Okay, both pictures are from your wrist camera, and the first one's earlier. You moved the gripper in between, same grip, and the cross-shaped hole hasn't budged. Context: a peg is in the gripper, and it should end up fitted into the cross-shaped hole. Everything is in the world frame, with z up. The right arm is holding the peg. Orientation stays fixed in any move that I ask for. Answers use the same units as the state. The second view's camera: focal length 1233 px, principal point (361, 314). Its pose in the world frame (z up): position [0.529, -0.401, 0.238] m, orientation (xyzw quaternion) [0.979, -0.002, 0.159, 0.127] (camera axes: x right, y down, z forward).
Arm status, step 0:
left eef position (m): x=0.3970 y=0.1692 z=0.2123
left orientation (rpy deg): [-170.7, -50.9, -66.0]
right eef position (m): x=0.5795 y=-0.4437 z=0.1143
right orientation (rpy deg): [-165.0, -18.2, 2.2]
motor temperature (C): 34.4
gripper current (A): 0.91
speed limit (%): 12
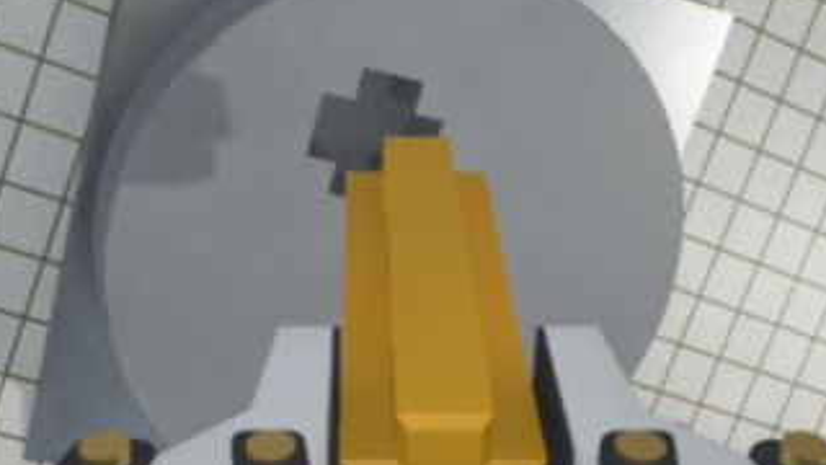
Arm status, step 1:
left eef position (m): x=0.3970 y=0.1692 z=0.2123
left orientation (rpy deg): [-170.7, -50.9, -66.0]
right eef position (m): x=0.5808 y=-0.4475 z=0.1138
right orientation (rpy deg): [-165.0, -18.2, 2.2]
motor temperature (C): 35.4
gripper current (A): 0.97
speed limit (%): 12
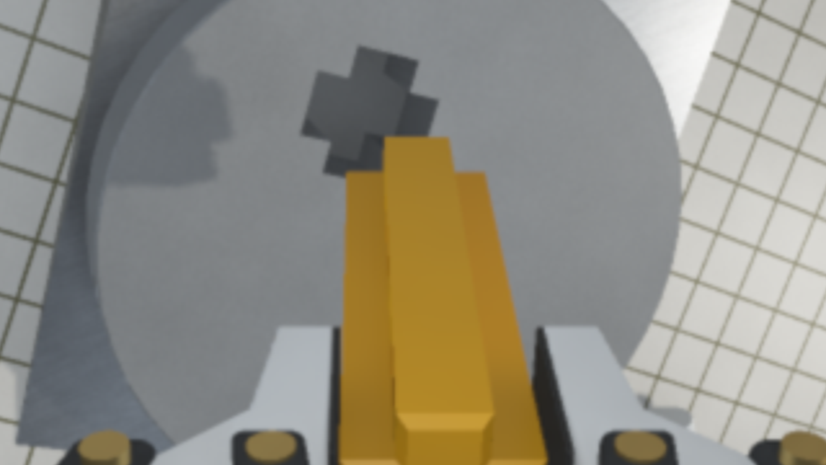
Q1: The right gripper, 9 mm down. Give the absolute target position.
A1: x=0.5808 y=-0.4475 z=0.1048
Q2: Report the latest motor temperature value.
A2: 35.4 C
